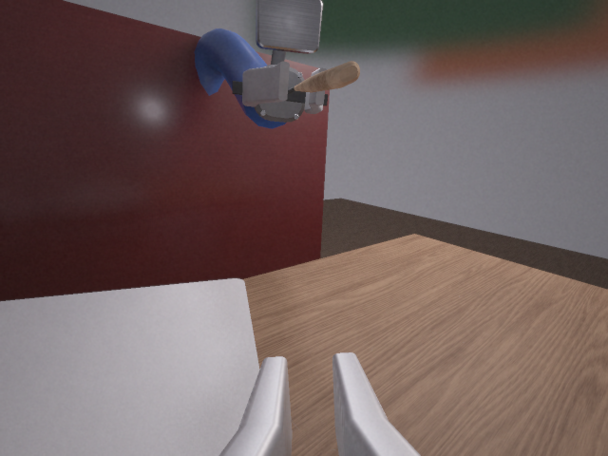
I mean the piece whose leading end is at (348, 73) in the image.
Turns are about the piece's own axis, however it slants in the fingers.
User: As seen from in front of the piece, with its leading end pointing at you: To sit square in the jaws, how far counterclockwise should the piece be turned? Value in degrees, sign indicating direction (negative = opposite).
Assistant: -29
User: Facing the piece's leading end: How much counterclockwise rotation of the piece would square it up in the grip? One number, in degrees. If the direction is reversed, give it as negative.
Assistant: -29
